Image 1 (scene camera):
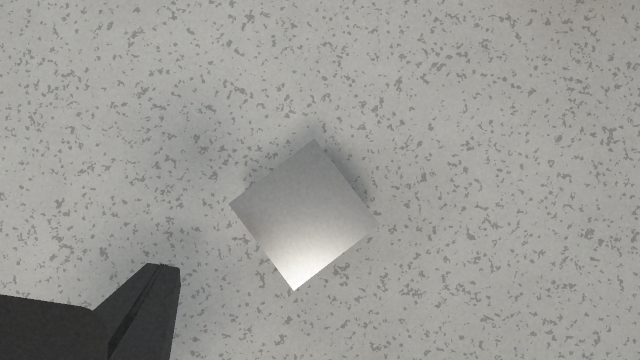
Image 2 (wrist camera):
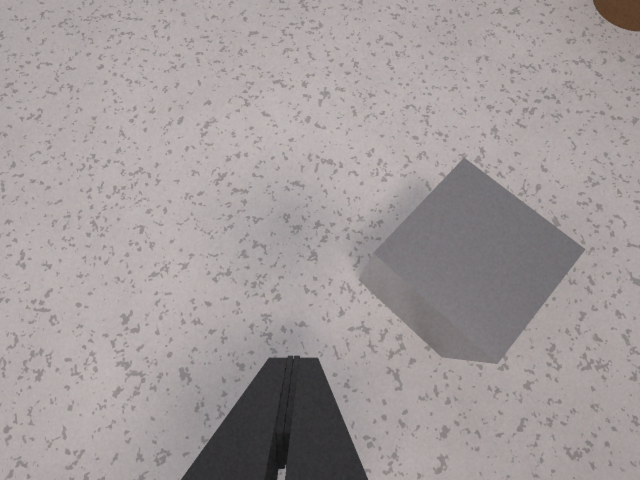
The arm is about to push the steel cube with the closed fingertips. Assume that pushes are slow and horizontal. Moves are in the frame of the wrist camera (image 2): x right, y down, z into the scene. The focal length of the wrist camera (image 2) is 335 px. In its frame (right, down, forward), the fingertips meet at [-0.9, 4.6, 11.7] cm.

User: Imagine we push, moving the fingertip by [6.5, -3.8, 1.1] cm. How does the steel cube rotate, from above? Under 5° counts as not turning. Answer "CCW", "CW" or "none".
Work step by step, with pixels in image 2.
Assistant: The push goes from [294, 370] to [464, 259].
In image 2, it goes mostly right.
The center of mass is at [451, 267]. Projected to the push's height, it's at [469, 256].
The push's line passes through the center of mass.
Pushing right, through the center of mass, slides it with almost no turn.
Answer: none

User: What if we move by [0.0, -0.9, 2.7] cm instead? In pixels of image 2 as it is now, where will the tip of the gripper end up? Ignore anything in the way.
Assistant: [299, 325]

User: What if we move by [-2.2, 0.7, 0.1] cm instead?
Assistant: [233, 388]
